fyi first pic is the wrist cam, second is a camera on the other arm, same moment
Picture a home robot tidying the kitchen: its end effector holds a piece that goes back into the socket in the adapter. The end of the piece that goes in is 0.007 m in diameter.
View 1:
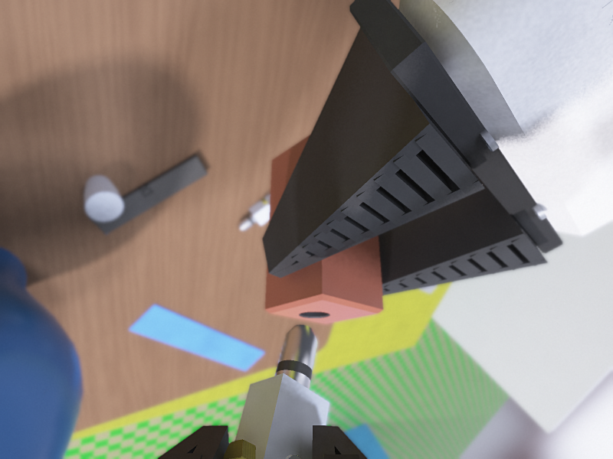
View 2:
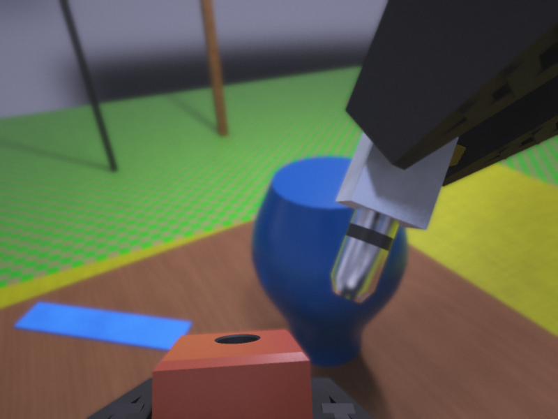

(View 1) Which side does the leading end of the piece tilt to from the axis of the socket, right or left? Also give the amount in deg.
right, 10°

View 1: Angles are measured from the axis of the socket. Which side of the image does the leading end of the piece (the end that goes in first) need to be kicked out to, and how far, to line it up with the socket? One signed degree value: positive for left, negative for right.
10°

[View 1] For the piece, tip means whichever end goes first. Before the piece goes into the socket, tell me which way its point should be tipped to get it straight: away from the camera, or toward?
Toward

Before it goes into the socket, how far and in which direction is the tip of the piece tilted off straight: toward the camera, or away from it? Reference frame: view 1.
22° away from the camera

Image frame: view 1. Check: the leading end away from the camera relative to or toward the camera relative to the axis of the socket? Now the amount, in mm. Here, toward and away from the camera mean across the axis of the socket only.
toward, 22 mm

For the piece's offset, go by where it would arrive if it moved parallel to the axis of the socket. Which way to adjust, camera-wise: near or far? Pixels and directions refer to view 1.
Far.

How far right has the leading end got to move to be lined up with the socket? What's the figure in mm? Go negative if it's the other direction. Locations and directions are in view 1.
3
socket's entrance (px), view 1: [314, 315]
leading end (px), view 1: [303, 330]
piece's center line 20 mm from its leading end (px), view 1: [281, 429]
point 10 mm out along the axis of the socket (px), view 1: [314, 353]
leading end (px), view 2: [346, 296]
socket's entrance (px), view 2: [237, 338]
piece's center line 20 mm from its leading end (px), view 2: [392, 175]
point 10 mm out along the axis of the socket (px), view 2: [236, 283]
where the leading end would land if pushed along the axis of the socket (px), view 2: [350, 350]
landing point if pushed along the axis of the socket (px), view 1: [303, 293]
